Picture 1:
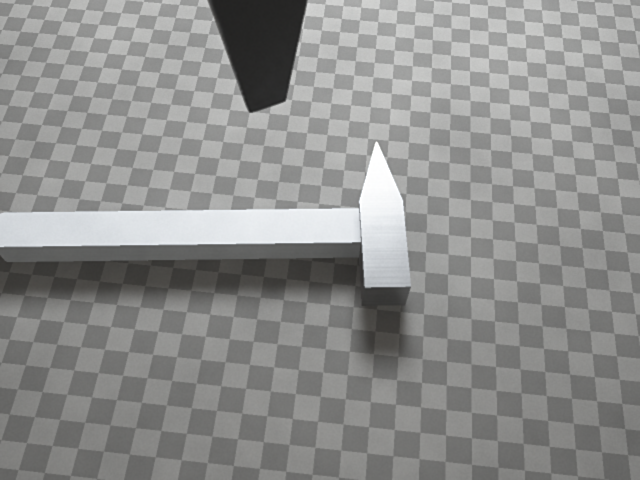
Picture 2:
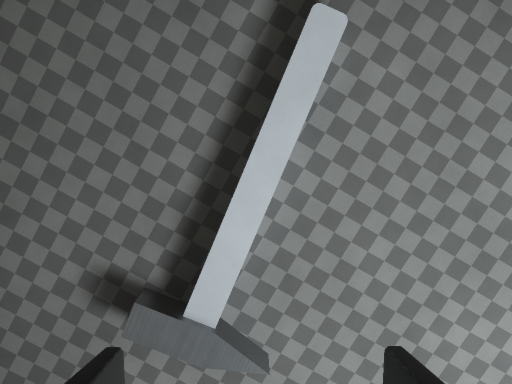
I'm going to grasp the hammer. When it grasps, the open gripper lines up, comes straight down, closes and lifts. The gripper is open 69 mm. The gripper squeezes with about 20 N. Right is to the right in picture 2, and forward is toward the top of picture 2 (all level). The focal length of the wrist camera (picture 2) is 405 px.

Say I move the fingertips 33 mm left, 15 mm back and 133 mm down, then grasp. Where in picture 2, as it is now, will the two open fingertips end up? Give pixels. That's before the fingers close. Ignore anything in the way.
(139, 263) and (255, 263)

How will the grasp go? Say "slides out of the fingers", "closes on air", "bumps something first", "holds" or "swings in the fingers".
holds
